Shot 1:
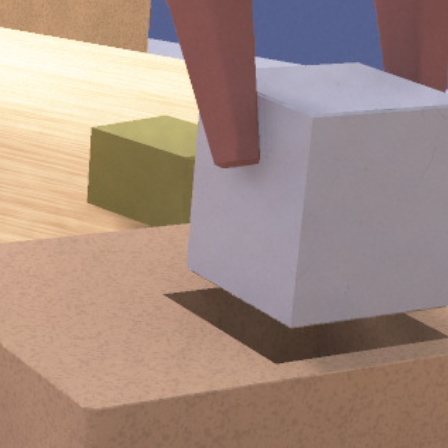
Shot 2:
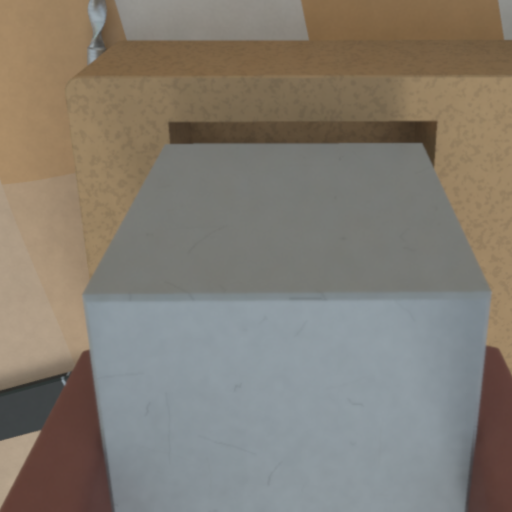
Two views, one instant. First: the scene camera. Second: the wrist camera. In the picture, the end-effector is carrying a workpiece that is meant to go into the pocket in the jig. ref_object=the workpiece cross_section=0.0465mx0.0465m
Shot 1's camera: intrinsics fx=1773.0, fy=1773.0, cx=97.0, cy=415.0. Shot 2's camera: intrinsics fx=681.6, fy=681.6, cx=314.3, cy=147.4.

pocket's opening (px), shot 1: [304, 315]
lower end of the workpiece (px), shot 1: [314, 288]
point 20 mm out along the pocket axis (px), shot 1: [312, 238]
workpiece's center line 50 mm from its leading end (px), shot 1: [337, 88]
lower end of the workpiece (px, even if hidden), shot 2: [295, 254]
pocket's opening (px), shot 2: [303, 241]
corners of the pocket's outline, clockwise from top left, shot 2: [168, 121], [437, 120], [422, 345], [185, 347]
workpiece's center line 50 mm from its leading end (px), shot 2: [289, 453]
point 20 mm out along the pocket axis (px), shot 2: [303, 295]
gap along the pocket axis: 7.3 mm
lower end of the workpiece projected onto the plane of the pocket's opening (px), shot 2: [295, 237]
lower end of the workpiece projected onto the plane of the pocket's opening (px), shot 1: [311, 315]
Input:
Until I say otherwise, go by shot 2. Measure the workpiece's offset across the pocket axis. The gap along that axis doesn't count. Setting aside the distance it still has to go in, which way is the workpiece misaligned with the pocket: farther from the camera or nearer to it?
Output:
Nearer
